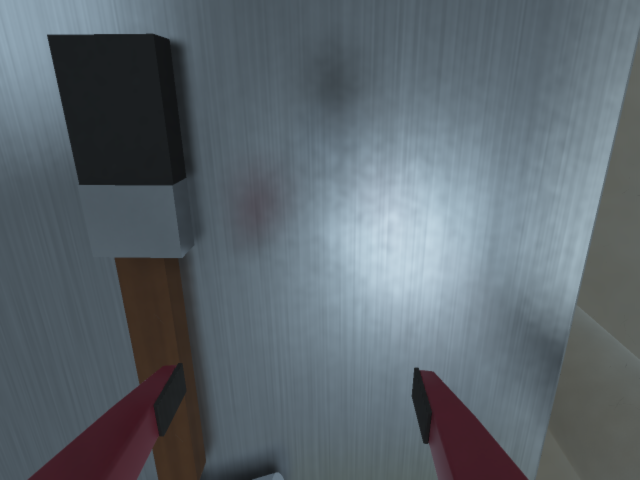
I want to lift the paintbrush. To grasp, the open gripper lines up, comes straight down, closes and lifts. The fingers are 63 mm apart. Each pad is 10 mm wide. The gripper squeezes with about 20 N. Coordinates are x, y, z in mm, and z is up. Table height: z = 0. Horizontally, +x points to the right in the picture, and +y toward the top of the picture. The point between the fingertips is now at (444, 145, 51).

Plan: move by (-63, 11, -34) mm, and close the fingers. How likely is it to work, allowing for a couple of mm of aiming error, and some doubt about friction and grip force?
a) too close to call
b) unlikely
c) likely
b

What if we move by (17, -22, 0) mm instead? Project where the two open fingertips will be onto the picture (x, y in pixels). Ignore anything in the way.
(249, 440) and (463, 446)

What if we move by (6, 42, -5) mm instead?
(194, 230) and (446, 232)

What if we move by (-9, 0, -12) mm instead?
(170, 350) and (375, 354)

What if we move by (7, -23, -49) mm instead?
(251, 342) and (403, 345)

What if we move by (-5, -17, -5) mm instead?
(181, 411) and (387, 416)

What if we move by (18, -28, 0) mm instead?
(255, 453) and (467, 459)
